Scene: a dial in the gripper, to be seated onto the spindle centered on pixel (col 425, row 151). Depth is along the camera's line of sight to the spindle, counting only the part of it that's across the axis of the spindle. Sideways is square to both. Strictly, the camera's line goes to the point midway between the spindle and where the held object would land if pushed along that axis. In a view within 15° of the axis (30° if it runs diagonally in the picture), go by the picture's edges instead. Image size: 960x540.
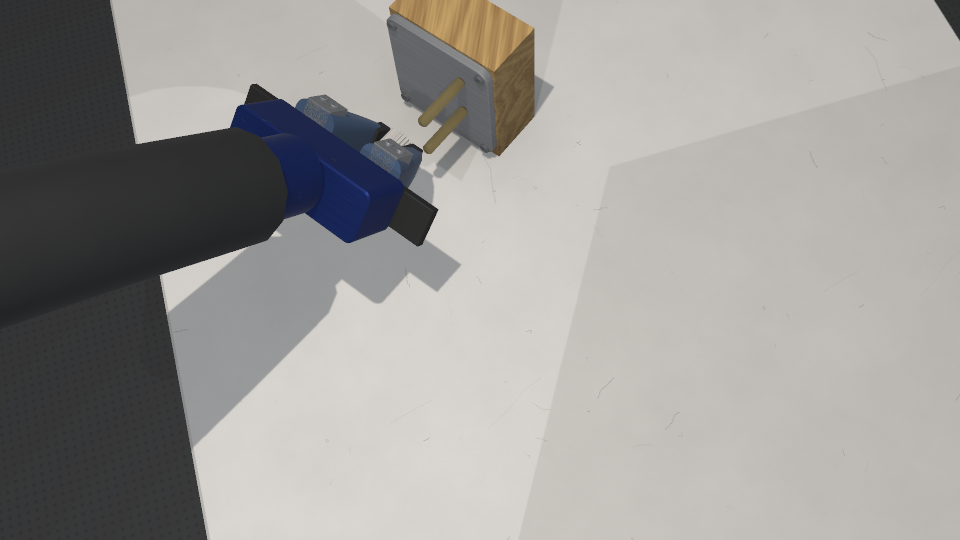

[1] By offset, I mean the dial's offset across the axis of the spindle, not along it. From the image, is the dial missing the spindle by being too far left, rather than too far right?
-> Yes

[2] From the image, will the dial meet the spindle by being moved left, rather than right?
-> No

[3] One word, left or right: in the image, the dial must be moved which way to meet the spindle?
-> right

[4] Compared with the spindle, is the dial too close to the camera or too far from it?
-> Too far
